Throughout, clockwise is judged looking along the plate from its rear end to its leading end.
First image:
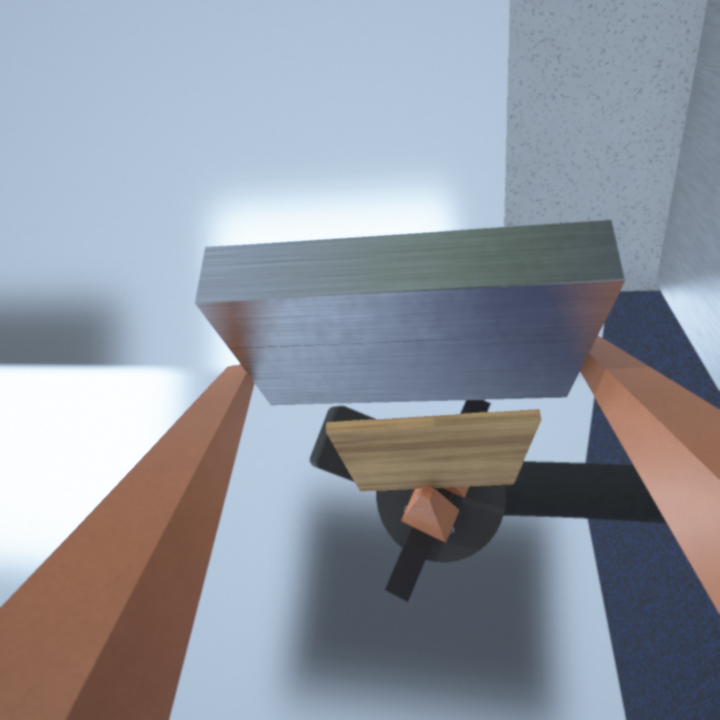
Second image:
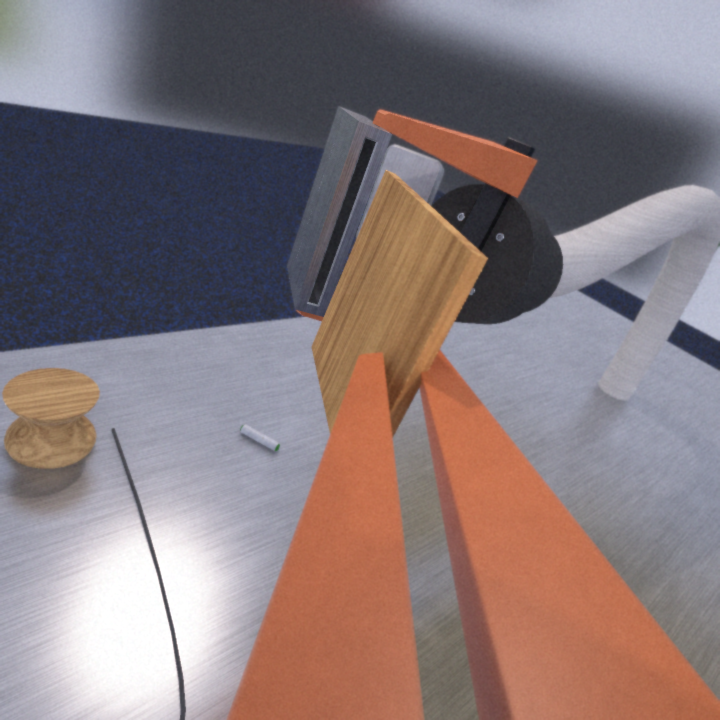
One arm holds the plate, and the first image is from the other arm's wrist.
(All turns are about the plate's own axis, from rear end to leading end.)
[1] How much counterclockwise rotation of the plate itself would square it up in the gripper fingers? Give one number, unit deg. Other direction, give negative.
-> 28
